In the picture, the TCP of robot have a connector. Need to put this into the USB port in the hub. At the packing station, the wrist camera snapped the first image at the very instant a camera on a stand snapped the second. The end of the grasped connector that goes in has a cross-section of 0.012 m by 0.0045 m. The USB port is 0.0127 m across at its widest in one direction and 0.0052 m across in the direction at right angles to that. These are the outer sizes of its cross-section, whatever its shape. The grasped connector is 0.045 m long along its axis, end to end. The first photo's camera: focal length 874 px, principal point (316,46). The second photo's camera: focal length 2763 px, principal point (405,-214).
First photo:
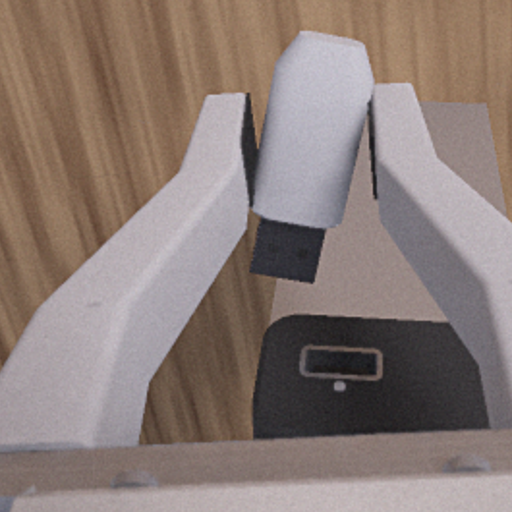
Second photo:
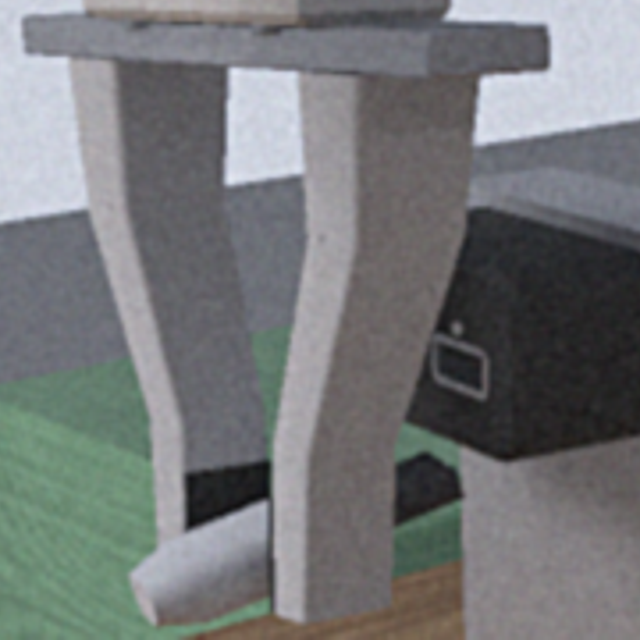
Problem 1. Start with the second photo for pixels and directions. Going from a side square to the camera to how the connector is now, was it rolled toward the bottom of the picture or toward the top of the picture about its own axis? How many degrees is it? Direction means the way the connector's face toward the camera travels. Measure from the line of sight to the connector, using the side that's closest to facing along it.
down, 19°
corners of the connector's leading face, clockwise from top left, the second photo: (427,449), (457,467), (466,498), (435,479)
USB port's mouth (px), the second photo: (459,366)
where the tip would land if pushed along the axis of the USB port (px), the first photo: (282,312)
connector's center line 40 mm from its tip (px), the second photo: (178,585)
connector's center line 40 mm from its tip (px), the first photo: (326,66)
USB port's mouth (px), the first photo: (341,362)
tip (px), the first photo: (281,273)
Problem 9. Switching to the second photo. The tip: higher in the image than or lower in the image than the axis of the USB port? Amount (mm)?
lower, 14.1 mm
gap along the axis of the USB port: 9.8 mm
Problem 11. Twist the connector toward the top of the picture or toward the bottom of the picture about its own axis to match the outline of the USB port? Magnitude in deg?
down, 4°
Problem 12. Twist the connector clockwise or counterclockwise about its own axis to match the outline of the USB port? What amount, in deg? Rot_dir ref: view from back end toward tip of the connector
clockwise, 4°
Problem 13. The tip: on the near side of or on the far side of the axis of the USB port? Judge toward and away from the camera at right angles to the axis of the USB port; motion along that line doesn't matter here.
near side
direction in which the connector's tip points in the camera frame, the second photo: [0.90, -0.29, 0.32]
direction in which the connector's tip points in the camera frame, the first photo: [-0.20, 0.95, 0.23]
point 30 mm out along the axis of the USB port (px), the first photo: (343,229)
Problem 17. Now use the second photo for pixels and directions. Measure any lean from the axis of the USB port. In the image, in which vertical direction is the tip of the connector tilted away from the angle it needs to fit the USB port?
Up
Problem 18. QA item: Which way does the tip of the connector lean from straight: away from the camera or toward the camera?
The tip leans 15° toward the camera.
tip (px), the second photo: (446,473)
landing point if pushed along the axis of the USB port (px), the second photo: (505,461)
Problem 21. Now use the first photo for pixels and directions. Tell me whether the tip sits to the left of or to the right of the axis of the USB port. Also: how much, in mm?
left, 10.6 mm
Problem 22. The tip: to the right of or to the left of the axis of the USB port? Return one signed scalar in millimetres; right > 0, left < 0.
-10.6
